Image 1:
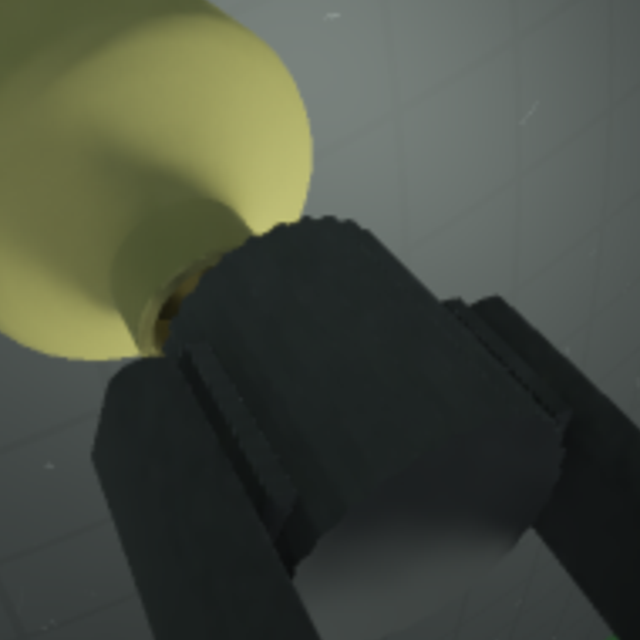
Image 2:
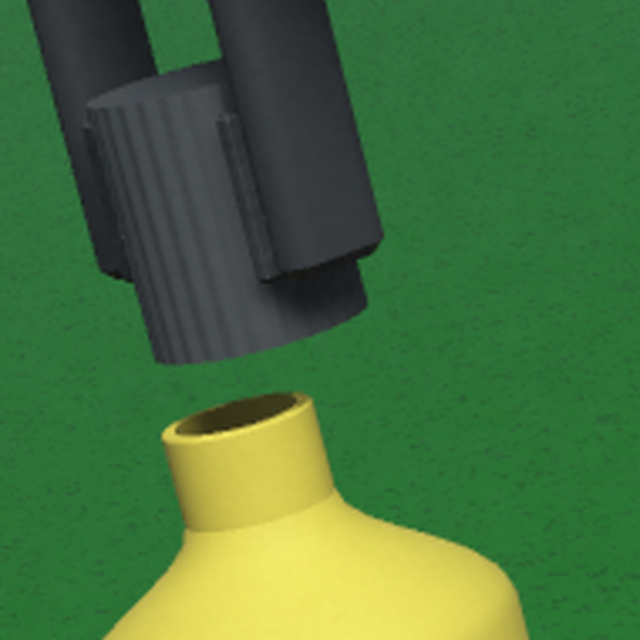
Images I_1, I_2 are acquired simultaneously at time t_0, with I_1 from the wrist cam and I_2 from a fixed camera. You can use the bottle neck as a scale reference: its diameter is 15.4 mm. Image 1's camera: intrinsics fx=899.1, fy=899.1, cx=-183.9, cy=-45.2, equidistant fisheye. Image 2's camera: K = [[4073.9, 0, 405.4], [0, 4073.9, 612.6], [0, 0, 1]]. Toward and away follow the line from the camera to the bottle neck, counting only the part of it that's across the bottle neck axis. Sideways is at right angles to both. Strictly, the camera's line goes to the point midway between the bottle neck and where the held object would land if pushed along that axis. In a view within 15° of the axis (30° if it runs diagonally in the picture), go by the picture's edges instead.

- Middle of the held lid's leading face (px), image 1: (281, 327)
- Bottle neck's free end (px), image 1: (216, 319)
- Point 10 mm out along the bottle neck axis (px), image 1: (258, 385)
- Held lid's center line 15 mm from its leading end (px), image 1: (360, 442)
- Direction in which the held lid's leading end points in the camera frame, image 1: [0.01, -0.23, 0.97]
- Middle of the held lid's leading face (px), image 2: (261, 331)
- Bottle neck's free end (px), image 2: (235, 415)
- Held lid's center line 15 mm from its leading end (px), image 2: (222, 184)
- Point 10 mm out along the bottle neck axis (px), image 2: (210, 319)
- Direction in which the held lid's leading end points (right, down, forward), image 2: [0.25, 0.94, 0.25]
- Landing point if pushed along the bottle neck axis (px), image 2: (280, 403)
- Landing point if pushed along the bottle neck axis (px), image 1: (246, 281)
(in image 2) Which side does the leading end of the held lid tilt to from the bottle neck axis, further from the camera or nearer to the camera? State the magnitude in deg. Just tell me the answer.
1° nearer
